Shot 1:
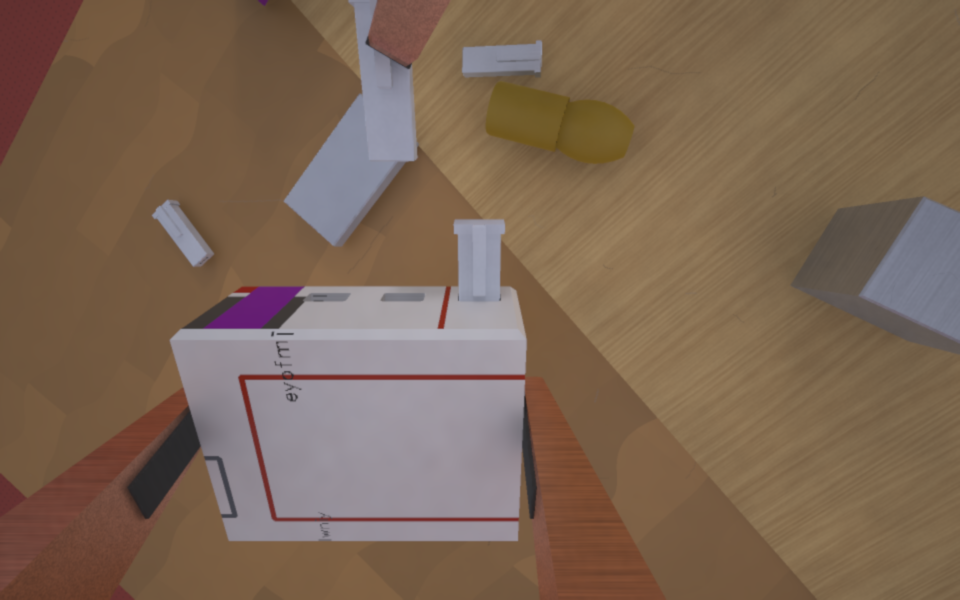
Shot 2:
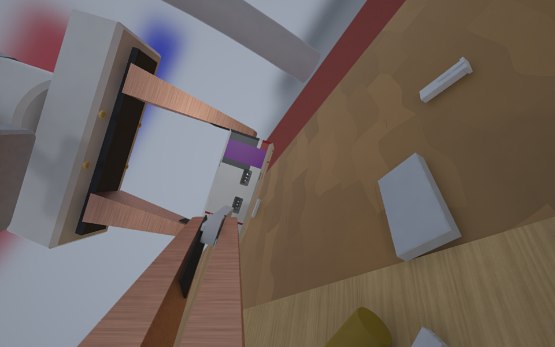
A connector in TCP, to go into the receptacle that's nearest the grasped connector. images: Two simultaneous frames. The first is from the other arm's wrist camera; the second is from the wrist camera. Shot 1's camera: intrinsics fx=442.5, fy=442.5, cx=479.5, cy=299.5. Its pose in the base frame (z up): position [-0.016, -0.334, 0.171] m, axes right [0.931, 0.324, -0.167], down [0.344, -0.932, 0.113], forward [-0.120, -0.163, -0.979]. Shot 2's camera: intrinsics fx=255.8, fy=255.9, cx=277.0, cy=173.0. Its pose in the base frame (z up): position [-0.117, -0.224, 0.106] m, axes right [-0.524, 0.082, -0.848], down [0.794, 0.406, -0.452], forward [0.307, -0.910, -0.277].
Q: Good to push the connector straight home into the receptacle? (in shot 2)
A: Yes. It's lined up and straight, so push it straight in.
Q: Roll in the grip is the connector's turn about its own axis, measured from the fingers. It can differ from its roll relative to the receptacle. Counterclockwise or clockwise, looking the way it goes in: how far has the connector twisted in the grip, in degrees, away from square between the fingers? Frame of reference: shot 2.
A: clockwise, 18.4 degrees
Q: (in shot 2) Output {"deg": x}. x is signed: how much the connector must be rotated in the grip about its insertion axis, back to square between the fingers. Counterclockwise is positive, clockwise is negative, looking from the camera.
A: {"deg": 18.4}
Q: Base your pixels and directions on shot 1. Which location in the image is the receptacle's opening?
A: (403, 297)
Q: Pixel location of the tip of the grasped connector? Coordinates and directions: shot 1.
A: (393, 160)
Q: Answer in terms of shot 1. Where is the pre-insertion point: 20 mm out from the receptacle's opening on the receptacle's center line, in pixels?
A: (397, 207)
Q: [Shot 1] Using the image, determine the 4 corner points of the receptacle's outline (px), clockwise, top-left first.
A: (384, 292), (425, 292), (423, 301), (379, 301)
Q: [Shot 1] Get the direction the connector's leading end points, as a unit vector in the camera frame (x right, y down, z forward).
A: [0.01, 0.93, 0.38]
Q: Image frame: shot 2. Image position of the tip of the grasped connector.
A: (226, 215)
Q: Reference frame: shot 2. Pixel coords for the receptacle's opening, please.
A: (236, 205)
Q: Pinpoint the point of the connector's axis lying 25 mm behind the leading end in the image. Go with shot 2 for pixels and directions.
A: (213, 228)
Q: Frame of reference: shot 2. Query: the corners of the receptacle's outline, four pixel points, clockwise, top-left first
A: (235, 196), (243, 198), (238, 214), (230, 211)
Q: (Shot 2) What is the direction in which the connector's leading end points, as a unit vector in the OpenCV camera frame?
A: [0.00, -0.03, 1.00]
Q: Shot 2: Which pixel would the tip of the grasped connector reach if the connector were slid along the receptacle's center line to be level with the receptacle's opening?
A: (236, 205)
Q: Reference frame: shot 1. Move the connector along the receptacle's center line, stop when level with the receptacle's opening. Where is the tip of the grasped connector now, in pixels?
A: (403, 297)
